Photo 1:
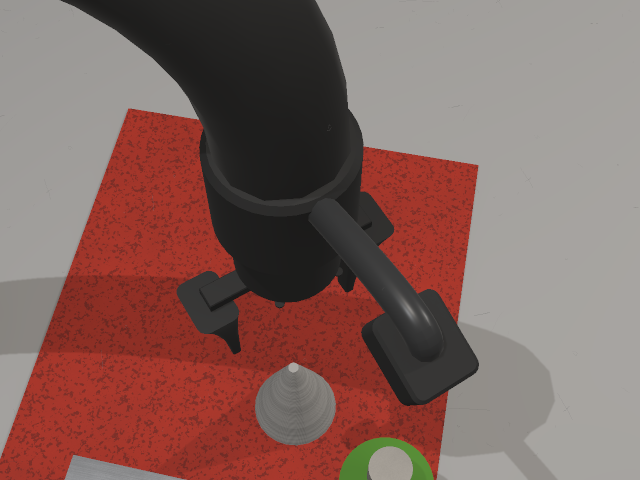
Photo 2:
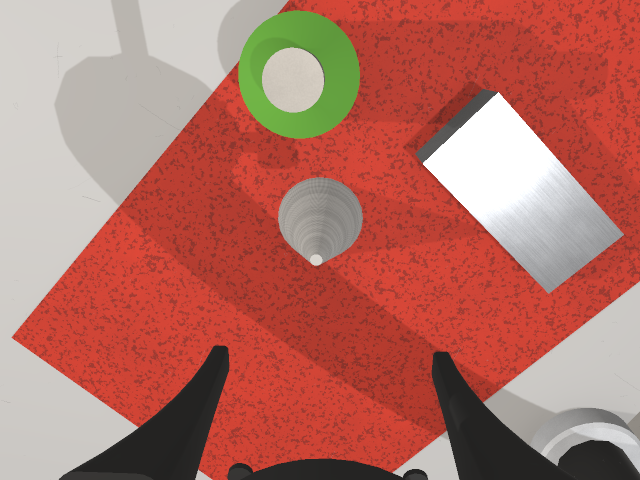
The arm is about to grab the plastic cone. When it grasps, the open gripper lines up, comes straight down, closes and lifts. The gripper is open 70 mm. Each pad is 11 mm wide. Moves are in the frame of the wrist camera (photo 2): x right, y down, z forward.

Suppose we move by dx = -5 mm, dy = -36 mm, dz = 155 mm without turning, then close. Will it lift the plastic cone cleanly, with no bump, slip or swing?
Yes.

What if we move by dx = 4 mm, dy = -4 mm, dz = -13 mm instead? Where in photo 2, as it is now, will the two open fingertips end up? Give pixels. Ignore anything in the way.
(235, 355) and (456, 361)

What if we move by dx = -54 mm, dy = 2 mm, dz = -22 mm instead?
(38, 380) and (268, 387)

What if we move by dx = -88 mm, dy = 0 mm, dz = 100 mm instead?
(98, 315) and (227, 318)

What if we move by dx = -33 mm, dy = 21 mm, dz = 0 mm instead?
(133, 417) and (336, 423)

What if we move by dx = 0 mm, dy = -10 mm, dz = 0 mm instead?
(229, 330) and (432, 335)

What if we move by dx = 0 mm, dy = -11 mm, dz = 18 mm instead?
(237, 318) and (422, 322)

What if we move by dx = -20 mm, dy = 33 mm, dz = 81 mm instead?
(217, 386) and (356, 390)

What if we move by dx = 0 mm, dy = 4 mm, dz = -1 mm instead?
(228, 368) and (432, 374)
